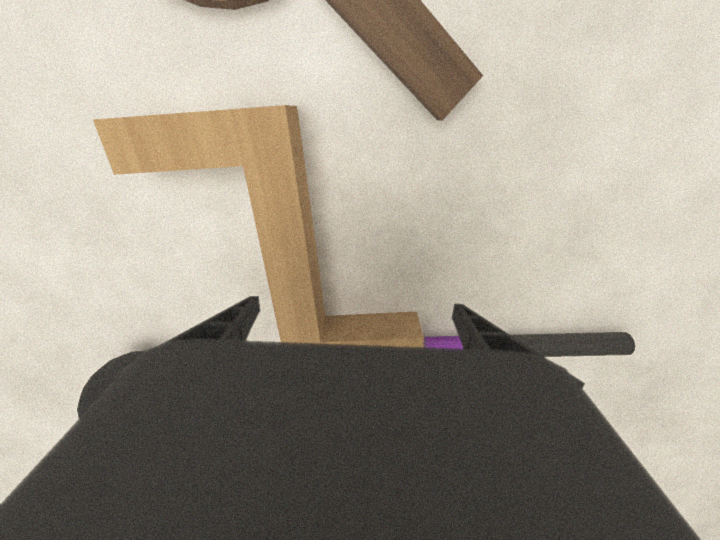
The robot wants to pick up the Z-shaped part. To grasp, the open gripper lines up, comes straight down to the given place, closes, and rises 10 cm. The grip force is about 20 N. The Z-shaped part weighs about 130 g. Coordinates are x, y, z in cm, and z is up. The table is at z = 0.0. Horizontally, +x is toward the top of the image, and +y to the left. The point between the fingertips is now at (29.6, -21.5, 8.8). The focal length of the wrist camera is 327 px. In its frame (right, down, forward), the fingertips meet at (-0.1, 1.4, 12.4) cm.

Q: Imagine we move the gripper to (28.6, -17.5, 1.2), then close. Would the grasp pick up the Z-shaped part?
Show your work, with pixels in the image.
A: Open fingertips: (233, 249) and (354, 254)
Their height above the table: 1.2 cm
Way in: clear.
The fingers overlap it by 1.7 cm from their tips.
Width at the pads: 2.5 cm
Once gripped, the pads press on it about 5° from head-on.
Weight: about 130 g
Center of mass: (291, 254), 0.1 cm horizontally from the middle of where it's gripped
The pads can hold that.
Answer: Yes
